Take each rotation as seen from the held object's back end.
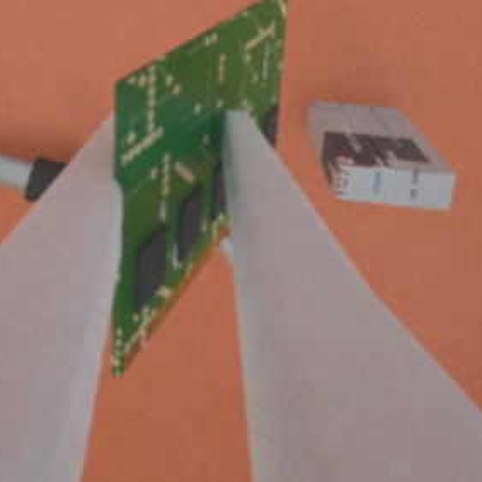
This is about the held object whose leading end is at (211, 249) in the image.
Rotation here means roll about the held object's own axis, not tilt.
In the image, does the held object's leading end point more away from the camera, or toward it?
away
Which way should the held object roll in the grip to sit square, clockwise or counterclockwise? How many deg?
counterclockwise, 28°
